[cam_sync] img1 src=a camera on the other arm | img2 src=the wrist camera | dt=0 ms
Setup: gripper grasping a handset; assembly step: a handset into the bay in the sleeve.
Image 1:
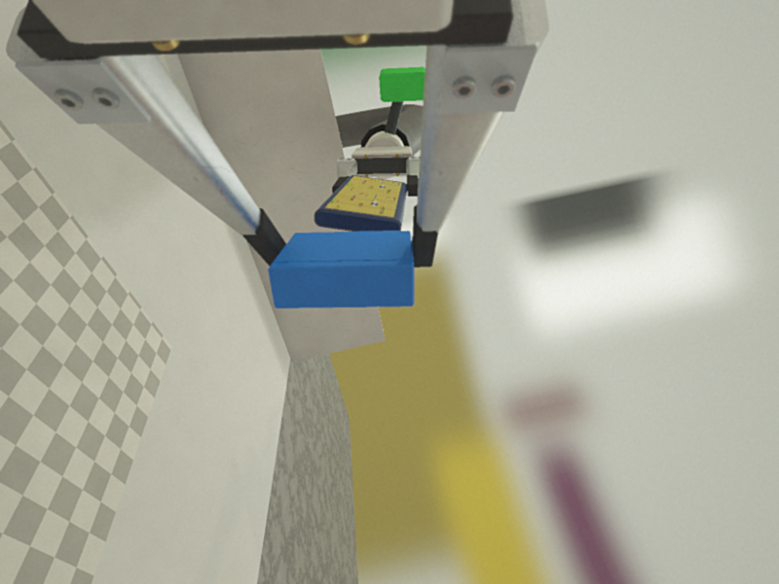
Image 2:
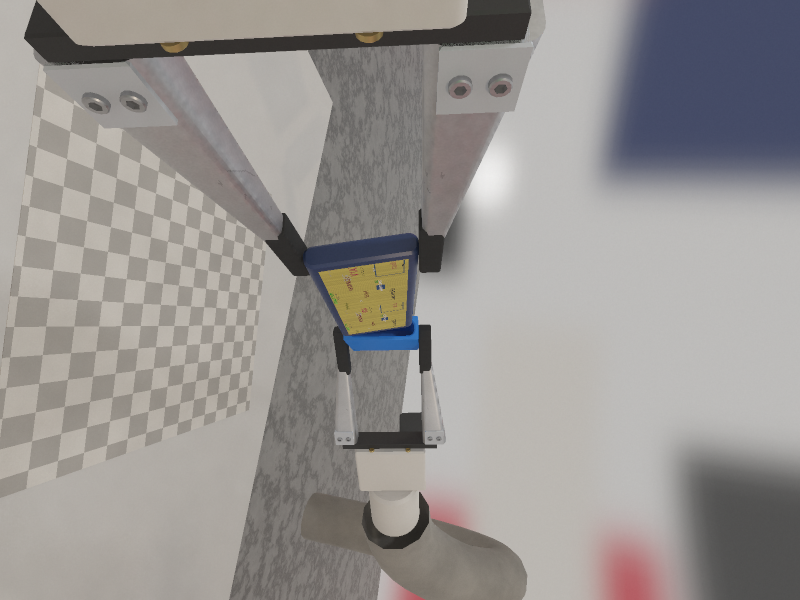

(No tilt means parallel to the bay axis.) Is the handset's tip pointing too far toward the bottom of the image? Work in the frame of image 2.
Yes
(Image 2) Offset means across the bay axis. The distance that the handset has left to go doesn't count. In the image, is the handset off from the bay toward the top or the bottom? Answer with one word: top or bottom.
bottom
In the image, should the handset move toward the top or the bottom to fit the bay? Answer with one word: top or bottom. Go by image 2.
top
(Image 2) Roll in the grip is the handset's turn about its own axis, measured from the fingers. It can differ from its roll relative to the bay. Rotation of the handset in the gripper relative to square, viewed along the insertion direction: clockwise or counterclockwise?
Counterclockwise
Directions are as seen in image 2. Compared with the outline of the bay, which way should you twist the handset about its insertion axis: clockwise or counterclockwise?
Twist it clockwise.
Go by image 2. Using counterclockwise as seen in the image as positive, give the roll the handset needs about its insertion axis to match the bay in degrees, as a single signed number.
-9
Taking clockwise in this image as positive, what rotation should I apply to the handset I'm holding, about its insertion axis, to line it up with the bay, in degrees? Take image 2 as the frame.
+9°
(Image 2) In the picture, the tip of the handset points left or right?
left
